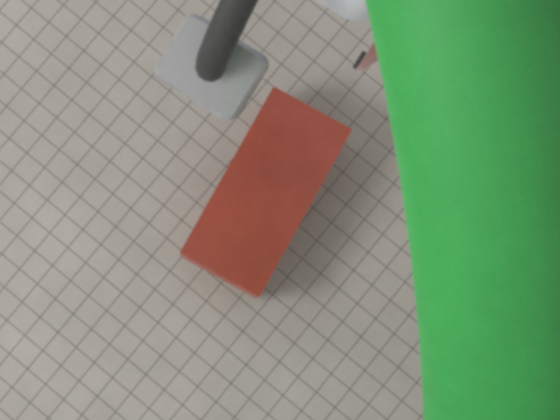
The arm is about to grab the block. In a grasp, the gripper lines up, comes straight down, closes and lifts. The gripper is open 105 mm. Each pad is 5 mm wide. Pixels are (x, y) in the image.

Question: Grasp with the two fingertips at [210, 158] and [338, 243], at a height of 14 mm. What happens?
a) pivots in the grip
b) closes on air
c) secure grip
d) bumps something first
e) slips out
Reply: c
